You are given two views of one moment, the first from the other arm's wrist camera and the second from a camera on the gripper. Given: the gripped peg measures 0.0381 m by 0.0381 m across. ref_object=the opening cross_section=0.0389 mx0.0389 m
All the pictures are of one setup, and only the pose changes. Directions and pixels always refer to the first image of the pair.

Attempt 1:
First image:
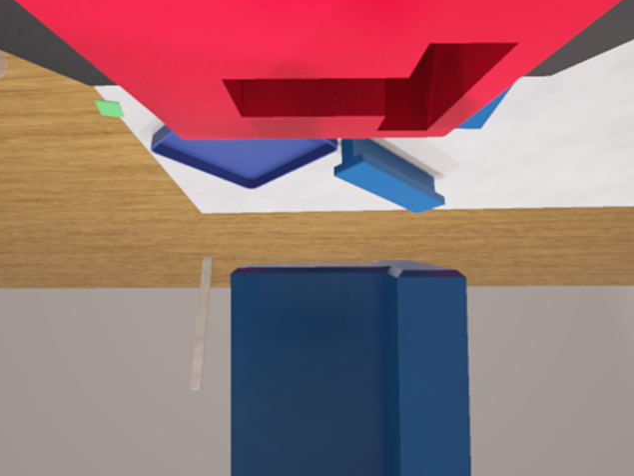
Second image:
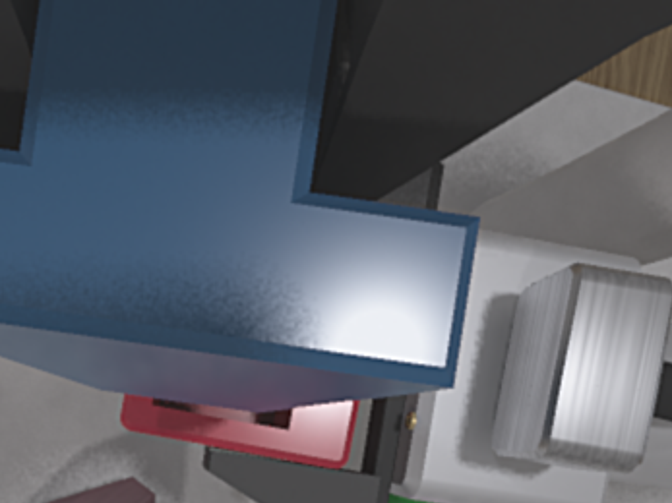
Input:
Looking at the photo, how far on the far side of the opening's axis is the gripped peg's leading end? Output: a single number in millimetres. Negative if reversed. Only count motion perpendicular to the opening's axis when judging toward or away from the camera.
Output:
12.3
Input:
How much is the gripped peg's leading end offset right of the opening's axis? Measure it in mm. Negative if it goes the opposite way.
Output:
-2.4
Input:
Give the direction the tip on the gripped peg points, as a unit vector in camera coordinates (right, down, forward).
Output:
[-0.01, -1.00, 0.04]
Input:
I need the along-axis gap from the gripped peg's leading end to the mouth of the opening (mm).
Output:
28.6 mm

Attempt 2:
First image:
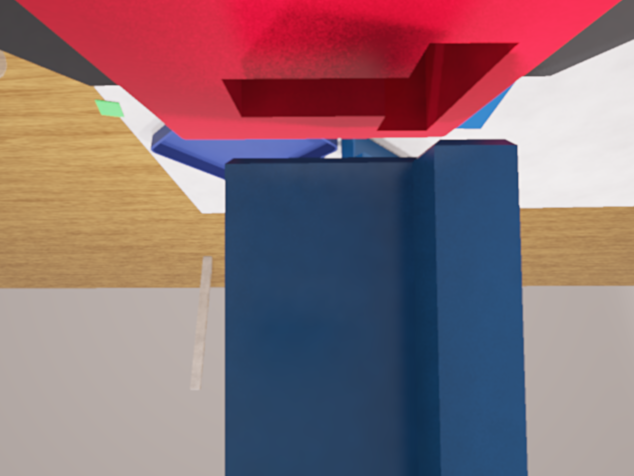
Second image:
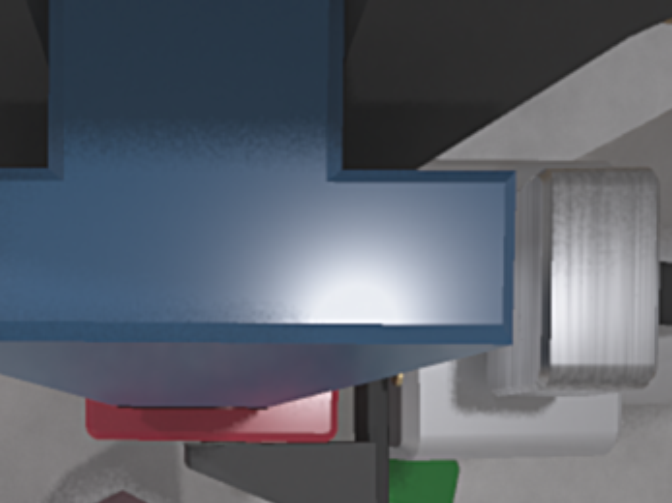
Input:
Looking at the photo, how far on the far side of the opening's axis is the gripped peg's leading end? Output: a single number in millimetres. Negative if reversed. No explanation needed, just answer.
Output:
0.0
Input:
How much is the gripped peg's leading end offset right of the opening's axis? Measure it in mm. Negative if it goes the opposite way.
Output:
0.0
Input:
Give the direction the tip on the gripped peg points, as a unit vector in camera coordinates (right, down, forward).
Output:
[-0.01, -1.00, 0.04]
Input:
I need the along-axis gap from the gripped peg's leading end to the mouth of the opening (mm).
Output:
11.5 mm
